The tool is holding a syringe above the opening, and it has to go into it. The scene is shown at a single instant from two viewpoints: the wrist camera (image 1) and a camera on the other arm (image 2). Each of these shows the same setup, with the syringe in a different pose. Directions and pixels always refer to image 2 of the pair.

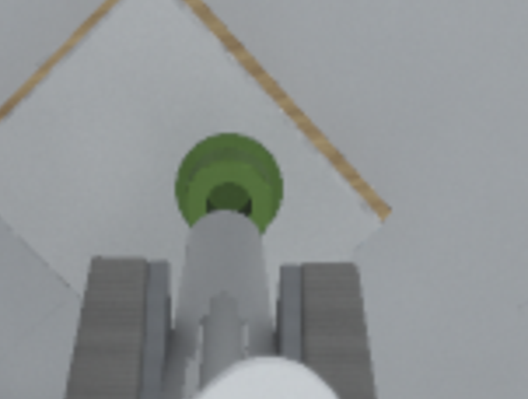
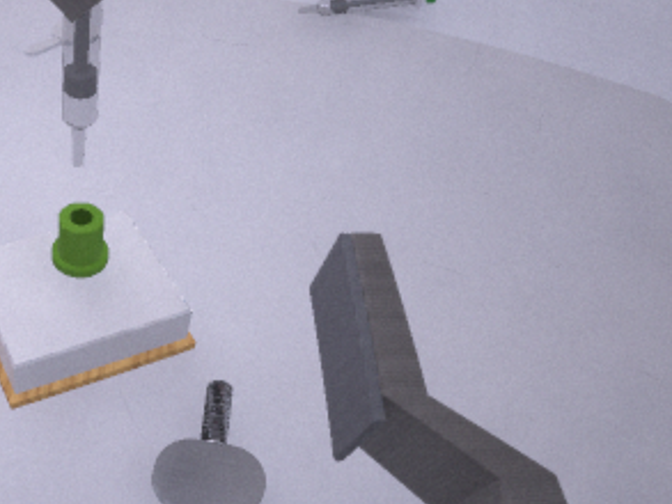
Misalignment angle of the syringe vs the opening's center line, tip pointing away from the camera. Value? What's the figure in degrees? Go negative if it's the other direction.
0
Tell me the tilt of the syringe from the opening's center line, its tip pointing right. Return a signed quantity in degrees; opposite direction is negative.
0
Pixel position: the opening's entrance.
(81, 217)
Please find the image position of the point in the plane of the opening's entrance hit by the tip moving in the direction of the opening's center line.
(76, 216)

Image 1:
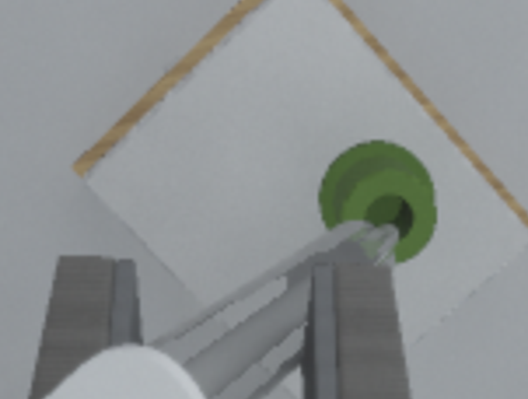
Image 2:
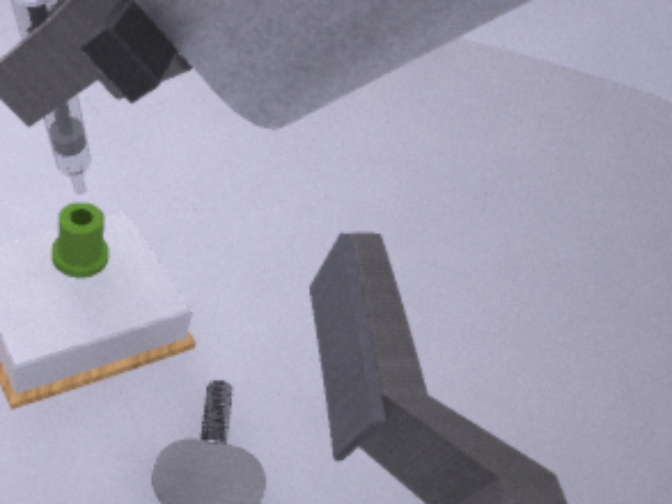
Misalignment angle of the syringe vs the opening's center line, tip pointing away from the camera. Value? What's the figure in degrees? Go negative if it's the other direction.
19
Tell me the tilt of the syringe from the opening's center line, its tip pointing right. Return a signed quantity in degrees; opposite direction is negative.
7
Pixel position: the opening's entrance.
(81, 217)
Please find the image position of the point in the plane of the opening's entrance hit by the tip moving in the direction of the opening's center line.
(79, 220)

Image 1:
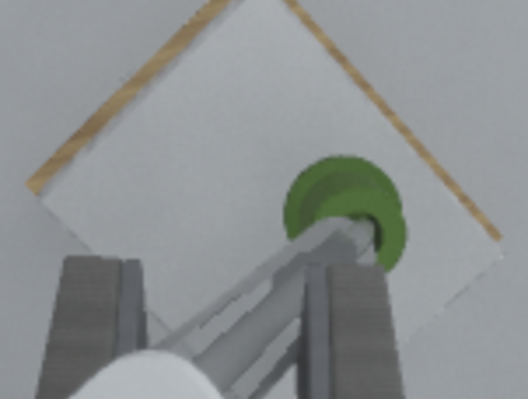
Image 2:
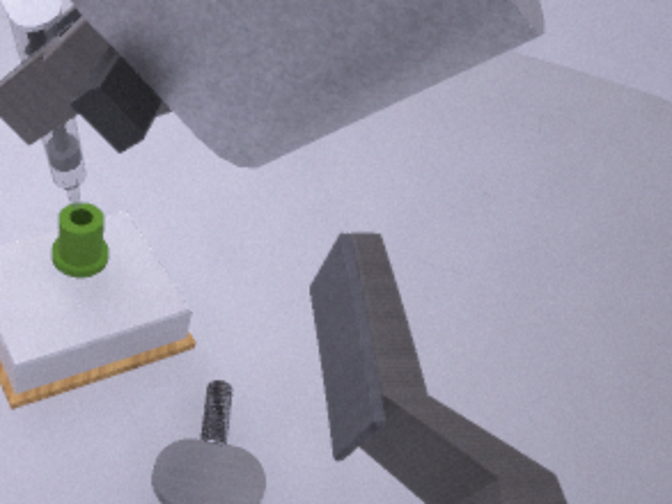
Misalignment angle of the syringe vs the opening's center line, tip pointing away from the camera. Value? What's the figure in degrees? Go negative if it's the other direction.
19
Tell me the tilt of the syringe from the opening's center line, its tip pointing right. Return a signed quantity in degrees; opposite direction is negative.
7
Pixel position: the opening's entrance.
(81, 217)
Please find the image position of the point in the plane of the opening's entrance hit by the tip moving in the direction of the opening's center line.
(75, 215)

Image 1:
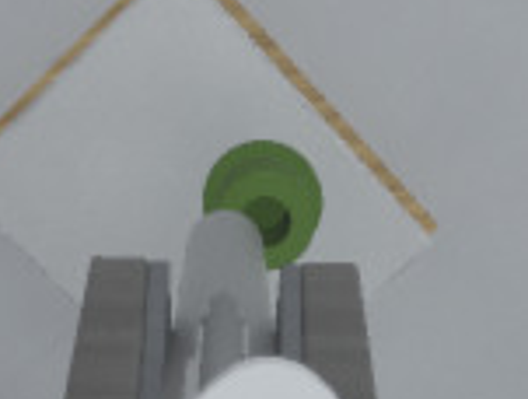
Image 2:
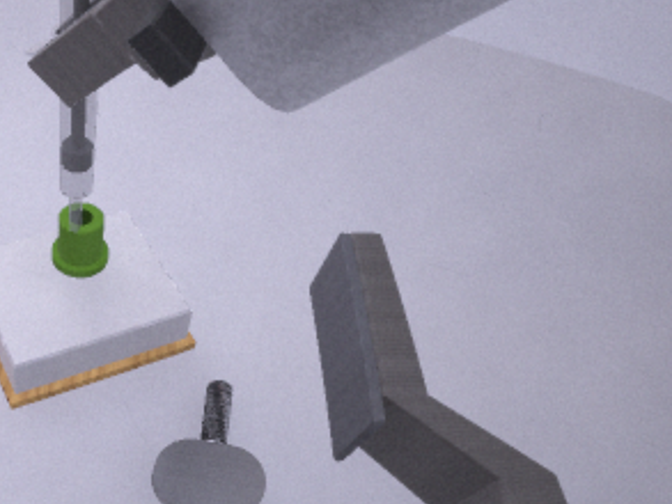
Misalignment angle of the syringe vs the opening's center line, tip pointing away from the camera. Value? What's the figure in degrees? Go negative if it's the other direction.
0
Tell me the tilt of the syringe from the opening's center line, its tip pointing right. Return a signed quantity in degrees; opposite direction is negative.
0
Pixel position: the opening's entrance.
(81, 217)
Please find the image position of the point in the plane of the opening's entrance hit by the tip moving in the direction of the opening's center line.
(75, 228)
